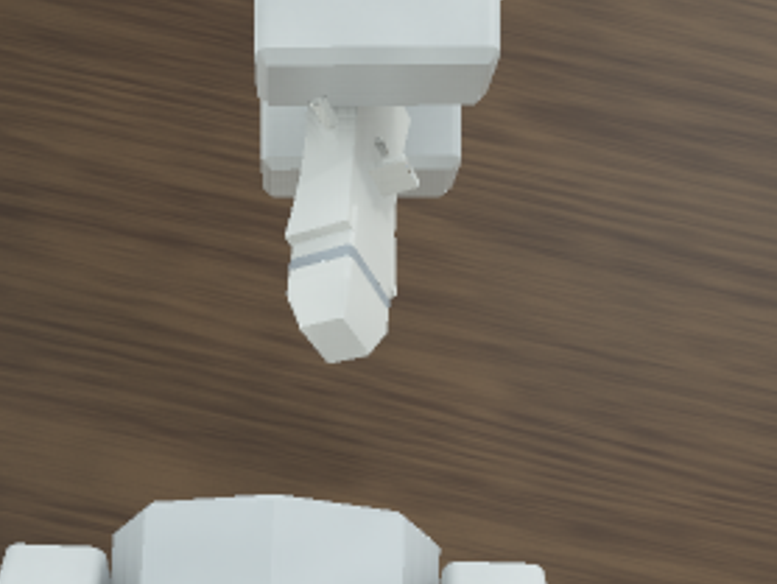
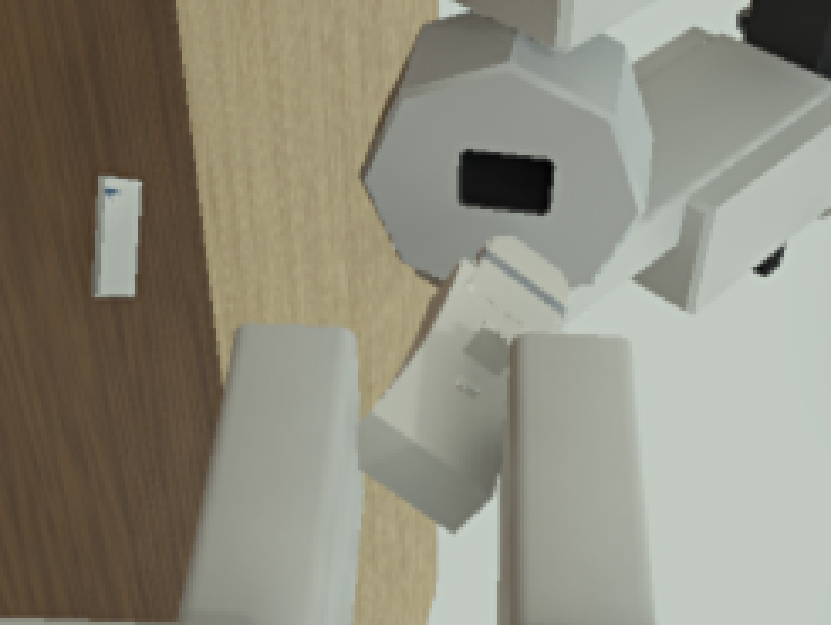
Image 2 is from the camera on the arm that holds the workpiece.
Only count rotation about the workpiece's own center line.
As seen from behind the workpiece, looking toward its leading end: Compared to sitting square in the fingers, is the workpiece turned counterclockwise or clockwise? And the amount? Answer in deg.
Clockwise, 30°

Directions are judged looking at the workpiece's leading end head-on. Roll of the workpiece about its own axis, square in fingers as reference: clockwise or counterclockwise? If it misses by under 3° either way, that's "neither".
Counterclockwise

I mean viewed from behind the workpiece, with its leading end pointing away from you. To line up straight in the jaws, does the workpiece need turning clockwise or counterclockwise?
Counterclockwise
